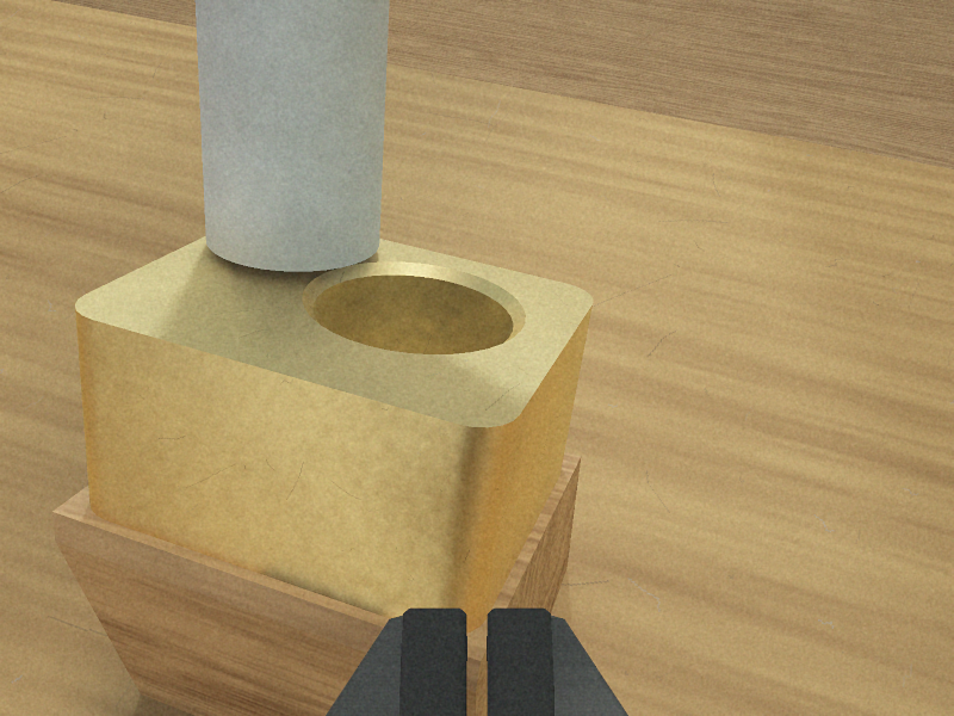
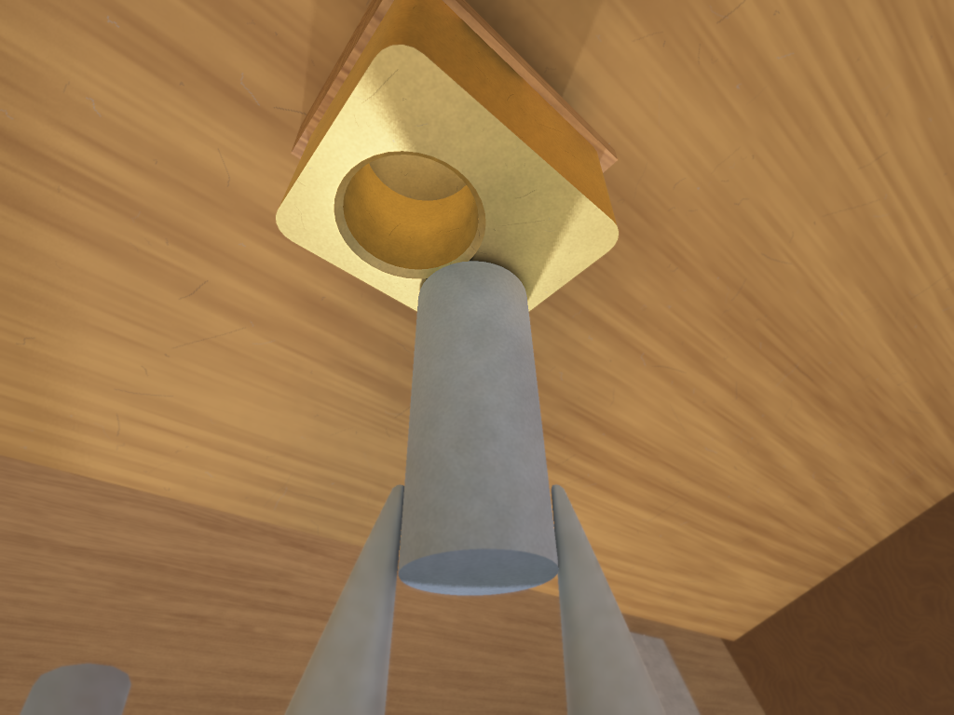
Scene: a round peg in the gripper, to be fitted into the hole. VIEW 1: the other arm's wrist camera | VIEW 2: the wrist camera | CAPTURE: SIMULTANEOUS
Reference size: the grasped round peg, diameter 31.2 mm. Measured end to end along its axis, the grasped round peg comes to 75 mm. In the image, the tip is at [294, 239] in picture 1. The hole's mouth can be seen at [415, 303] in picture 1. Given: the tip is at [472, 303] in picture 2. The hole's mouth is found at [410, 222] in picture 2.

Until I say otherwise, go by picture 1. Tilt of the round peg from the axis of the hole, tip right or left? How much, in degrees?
Right, 2°
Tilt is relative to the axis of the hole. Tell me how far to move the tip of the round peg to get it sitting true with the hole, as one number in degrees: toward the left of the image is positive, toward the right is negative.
2°
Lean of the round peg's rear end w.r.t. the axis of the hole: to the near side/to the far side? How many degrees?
0°
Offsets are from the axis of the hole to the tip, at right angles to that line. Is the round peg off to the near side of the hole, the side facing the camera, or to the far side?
far
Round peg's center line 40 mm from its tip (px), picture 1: [293, 9]
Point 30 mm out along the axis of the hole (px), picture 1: [433, 125]
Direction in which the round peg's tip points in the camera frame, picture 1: [-0.08, 0.89, 0.44]
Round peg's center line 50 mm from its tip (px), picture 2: [476, 461]
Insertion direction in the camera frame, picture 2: [0.00, -0.77, 0.63]
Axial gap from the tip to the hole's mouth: 1.7 mm
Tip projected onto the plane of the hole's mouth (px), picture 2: [472, 298]
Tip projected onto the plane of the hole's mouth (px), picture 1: [293, 248]
